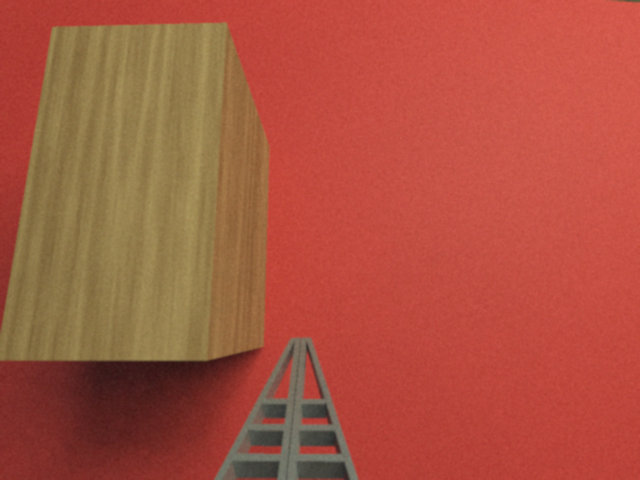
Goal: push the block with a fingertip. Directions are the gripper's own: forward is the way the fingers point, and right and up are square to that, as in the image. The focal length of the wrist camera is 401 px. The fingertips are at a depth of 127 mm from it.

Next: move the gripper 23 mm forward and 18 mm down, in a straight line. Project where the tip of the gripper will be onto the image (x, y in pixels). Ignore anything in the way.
(307, 340)

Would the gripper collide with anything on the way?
No
